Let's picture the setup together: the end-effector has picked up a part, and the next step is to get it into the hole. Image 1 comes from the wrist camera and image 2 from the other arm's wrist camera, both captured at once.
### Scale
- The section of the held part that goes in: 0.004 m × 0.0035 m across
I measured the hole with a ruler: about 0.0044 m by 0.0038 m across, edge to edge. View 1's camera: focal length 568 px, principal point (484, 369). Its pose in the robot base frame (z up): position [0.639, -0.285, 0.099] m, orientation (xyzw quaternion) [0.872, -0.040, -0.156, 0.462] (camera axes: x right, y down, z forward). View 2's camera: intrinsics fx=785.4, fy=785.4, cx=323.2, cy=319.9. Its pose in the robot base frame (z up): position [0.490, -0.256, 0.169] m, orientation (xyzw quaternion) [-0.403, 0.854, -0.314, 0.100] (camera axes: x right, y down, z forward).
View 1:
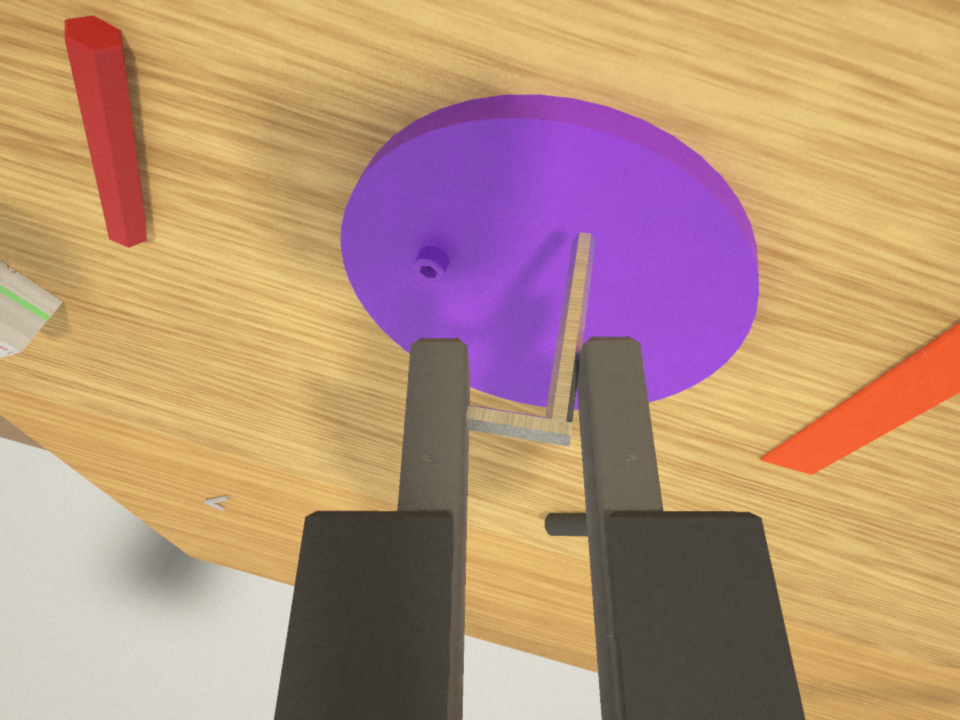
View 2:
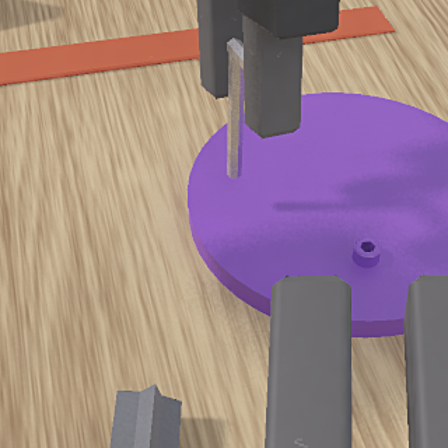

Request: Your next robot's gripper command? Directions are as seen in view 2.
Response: Swing the part's back end 3.6 degrees nearer to the camera, pivoting on its leading end. Turn it 11.6 degrees anticlockwise, as seen from its back end. Move the part 37.9 mm to the right and 15.8 mm nearer to the camera. Then slide it straight in.
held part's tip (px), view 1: (584, 239)
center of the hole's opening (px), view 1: (428, 272)
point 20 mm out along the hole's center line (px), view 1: (400, 341)
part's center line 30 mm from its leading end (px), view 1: (563, 386)
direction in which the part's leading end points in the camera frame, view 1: [0.19, -0.85, 0.49]
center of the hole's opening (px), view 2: (367, 246)
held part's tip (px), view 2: (234, 175)
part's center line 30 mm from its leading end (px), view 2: (236, 77)
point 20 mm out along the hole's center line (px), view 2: (377, 191)
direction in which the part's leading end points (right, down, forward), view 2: [-0.10, 0.66, 0.74]
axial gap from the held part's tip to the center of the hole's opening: 7.2 mm
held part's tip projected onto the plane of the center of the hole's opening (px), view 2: (234, 194)
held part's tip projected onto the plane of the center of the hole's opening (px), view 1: (589, 211)
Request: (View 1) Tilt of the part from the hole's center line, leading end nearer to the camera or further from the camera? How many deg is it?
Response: nearer, 2.2 degrees
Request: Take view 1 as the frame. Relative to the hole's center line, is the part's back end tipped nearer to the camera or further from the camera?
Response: further
